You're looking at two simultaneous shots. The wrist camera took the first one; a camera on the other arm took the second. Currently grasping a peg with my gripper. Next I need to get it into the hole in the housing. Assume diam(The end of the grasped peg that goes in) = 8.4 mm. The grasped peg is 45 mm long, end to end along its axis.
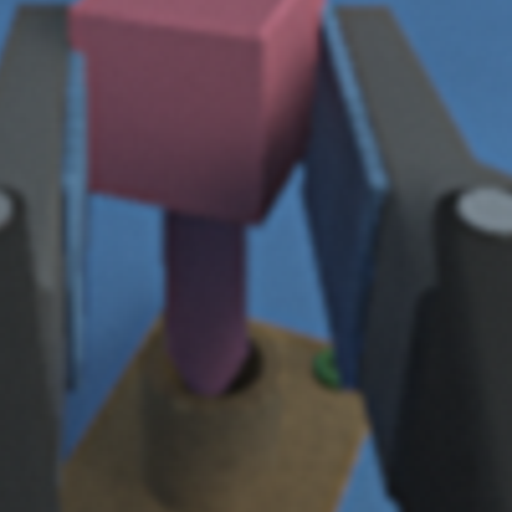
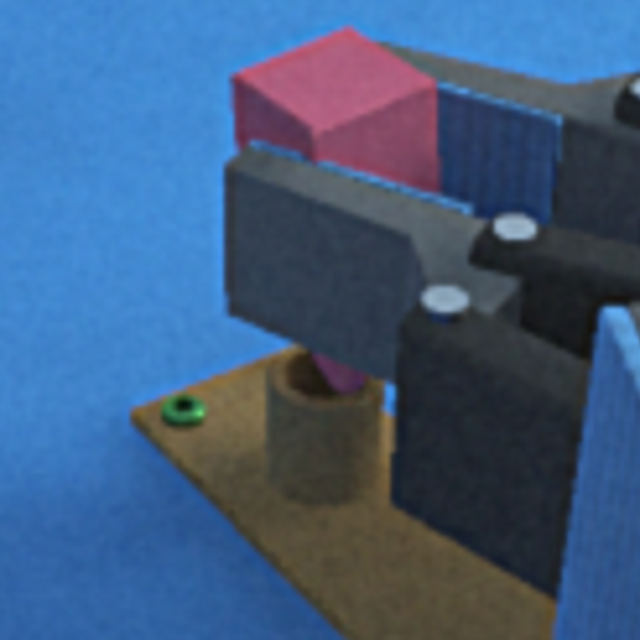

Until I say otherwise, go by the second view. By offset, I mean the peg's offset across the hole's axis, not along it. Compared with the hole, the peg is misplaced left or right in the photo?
Right
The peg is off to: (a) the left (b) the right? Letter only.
b
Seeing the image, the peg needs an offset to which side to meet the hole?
The left
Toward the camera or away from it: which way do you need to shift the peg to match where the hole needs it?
Away
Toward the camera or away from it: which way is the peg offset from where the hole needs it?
Toward
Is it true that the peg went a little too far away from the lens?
No
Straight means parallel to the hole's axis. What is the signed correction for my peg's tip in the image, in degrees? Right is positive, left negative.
-4°
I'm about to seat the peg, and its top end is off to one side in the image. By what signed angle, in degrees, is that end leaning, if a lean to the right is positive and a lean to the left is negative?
-4°
